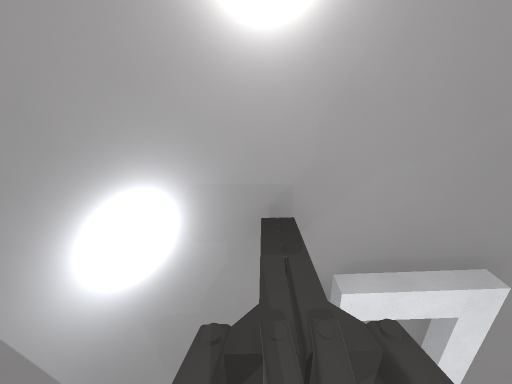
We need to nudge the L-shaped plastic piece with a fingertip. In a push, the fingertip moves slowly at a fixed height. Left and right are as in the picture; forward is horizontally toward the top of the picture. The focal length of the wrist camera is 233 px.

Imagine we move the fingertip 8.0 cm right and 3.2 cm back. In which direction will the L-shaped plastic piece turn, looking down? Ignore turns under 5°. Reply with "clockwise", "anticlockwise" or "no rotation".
no rotation

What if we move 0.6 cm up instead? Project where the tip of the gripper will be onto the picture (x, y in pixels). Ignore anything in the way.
(278, 239)

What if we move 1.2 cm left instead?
(252, 232)
